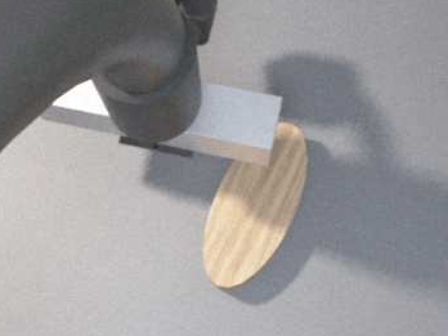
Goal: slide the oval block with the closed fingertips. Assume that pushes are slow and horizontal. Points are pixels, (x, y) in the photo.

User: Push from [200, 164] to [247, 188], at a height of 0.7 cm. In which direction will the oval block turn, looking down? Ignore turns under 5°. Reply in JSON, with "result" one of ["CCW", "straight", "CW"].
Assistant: {"result": "CW"}

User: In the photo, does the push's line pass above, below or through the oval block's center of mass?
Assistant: Above it
